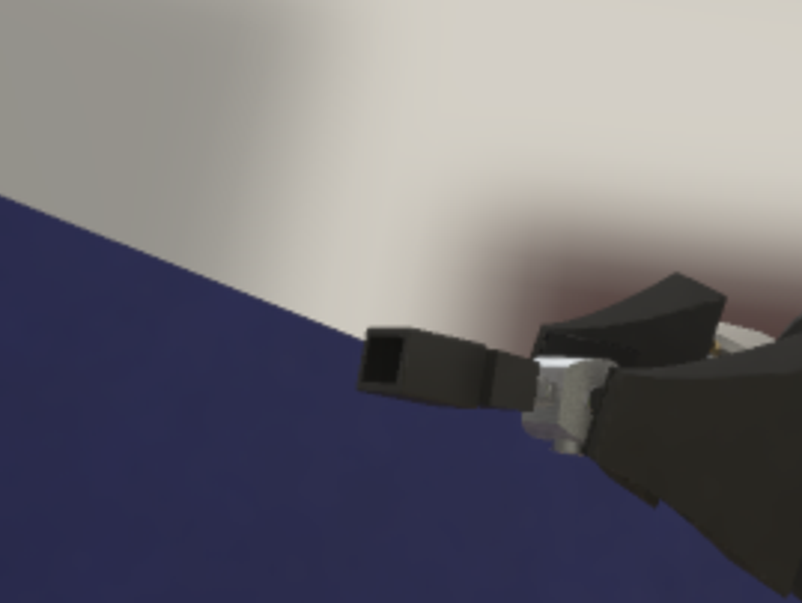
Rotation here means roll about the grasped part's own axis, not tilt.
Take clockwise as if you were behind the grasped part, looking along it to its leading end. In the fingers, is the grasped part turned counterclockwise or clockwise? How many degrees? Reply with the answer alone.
Clockwise, 18°

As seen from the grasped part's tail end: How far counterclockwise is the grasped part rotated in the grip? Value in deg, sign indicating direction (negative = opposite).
-18
